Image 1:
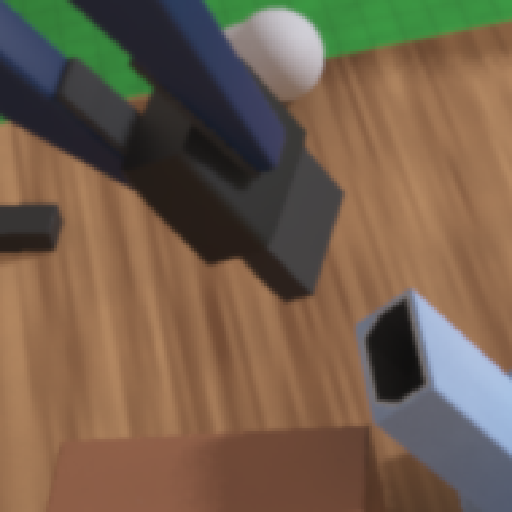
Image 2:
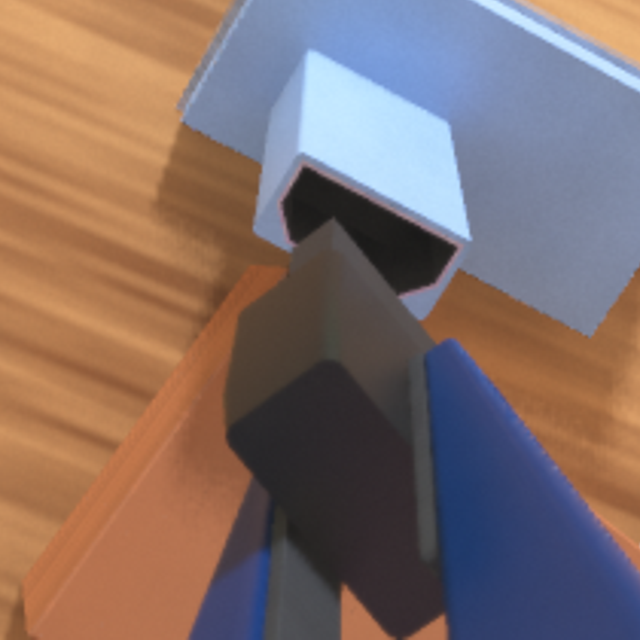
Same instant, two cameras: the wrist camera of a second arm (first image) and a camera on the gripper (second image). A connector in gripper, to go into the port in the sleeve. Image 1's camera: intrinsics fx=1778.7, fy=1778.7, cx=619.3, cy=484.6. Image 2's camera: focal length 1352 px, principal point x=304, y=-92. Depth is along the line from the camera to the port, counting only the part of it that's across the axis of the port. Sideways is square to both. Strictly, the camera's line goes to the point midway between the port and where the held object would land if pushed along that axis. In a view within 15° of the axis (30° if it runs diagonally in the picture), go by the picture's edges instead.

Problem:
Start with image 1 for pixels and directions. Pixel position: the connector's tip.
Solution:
x=307, y=250
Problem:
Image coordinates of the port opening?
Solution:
x=393, y=354
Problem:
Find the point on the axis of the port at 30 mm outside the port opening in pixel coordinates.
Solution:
x=288, y=264
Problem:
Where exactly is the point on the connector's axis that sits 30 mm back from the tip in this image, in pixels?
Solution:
x=198, y=134
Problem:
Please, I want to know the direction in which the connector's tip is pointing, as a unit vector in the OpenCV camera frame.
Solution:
[0.47, 0.54, 0.70]
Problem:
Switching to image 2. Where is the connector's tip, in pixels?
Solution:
x=362, y=319
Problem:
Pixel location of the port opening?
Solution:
x=362, y=237
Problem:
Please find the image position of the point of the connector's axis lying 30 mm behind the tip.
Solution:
x=364, y=459
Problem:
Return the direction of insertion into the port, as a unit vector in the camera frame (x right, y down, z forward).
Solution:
[0.03, -0.23, 0.97]
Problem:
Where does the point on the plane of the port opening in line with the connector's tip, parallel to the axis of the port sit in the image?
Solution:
x=359, y=210
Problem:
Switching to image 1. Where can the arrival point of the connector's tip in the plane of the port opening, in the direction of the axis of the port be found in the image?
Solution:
x=405, y=337
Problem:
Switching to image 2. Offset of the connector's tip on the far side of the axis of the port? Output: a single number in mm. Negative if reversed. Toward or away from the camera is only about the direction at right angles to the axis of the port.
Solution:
-4.0
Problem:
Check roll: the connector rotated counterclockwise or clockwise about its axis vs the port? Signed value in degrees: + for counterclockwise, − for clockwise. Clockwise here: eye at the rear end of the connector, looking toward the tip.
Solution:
-22
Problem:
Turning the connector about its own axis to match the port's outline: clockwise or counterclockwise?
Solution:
Counterclockwise
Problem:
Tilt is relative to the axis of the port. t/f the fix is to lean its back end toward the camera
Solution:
false
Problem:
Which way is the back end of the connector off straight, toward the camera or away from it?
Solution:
Toward the camera, by 5°.
